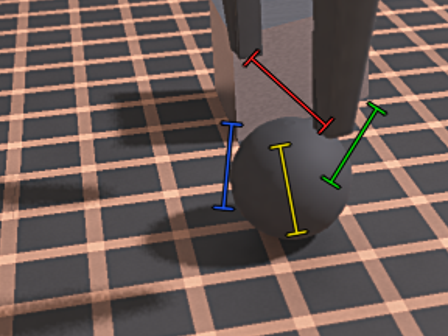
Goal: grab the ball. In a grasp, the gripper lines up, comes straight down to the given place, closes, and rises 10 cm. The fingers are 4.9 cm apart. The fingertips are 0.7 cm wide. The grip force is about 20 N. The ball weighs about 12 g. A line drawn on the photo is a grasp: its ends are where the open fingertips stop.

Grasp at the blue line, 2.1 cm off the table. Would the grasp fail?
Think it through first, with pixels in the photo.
Open fingertips: (231, 123) and (223, 208)
Way in: clear.
The fingers overlap it by 0.6 cm from their tips.
They only catch its edge, so the first finger pushes it aside.
Answer: Yes
